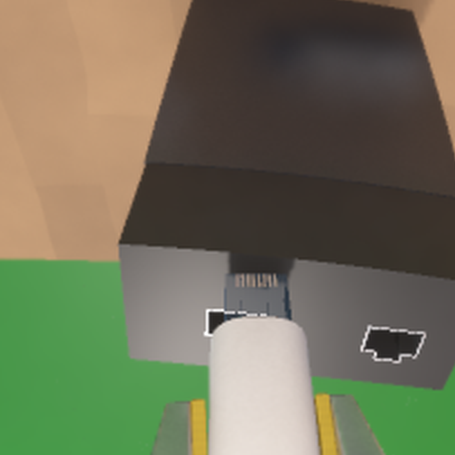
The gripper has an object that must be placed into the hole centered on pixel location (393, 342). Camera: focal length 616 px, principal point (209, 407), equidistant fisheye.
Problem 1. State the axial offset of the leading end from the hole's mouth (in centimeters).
0.23
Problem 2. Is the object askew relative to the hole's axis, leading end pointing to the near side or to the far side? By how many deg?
0°
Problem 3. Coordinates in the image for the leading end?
(255, 286)
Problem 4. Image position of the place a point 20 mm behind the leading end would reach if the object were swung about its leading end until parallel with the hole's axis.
(248, 365)
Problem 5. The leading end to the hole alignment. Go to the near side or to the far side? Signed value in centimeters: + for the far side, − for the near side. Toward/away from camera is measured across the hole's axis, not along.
1.95
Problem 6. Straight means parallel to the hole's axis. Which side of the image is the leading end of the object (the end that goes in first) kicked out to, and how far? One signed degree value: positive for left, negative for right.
5°
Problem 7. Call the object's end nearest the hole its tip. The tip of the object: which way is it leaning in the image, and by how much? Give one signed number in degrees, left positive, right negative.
5°
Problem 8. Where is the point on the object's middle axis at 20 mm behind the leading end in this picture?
(259, 364)
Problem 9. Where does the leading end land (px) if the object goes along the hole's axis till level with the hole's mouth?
(255, 278)
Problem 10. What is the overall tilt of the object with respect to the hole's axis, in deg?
5
